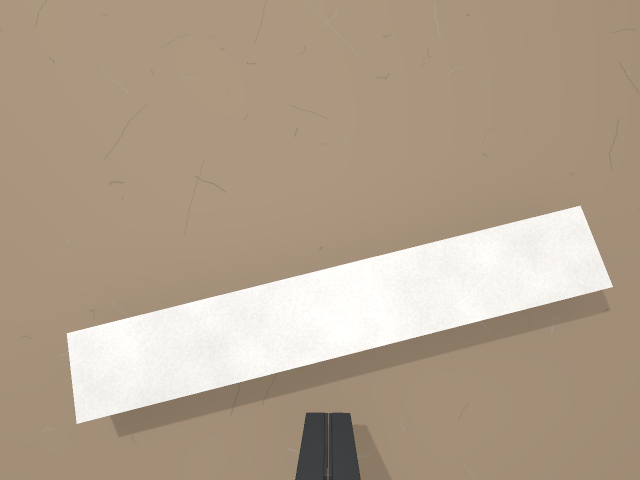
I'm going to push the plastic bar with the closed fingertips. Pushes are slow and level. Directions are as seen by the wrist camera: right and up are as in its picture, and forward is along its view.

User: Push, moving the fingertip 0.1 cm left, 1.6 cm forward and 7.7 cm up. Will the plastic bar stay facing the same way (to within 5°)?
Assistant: No
